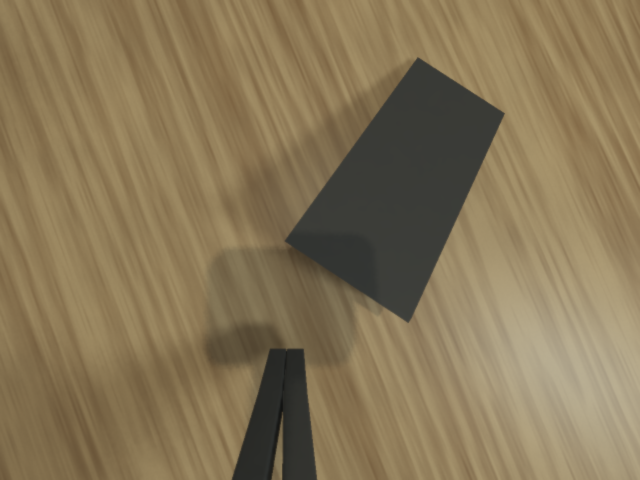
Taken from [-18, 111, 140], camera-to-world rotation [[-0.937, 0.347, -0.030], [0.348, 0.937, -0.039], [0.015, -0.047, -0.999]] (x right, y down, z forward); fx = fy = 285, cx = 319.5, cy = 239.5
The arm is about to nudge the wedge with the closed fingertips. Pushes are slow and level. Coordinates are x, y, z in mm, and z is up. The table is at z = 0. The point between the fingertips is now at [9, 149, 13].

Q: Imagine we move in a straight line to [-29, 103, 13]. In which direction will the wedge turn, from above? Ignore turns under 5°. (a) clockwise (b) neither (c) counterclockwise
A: a

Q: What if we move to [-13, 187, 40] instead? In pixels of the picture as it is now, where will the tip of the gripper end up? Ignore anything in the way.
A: [379, 467]

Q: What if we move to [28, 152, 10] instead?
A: [251, 374]
